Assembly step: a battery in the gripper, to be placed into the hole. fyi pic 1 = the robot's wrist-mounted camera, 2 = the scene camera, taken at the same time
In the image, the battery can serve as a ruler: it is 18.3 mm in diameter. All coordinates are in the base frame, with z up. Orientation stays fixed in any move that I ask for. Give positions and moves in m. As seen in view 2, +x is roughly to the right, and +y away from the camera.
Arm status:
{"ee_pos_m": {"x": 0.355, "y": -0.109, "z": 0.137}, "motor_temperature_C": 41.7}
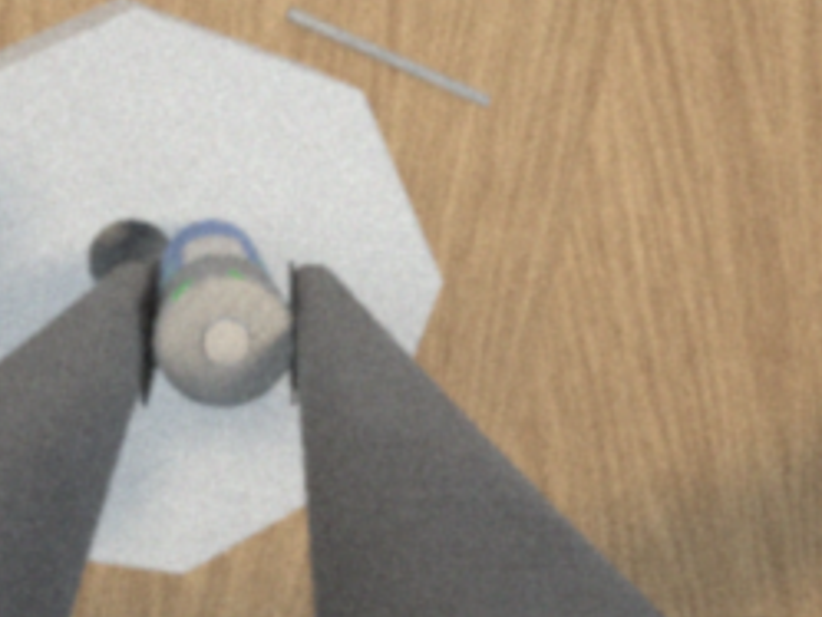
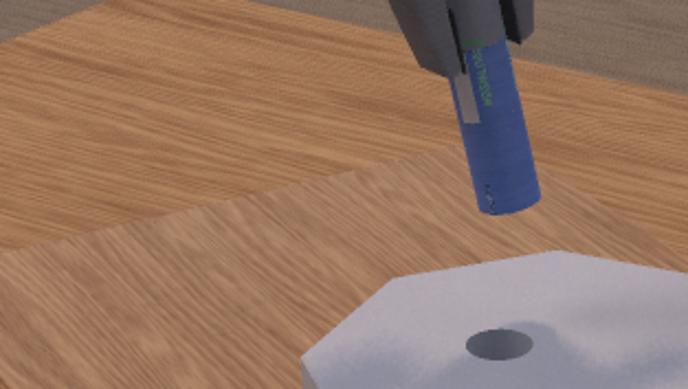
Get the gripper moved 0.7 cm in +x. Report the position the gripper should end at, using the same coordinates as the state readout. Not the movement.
{"x": 0.362, "y": -0.109, "z": 0.137}

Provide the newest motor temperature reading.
41.7 C
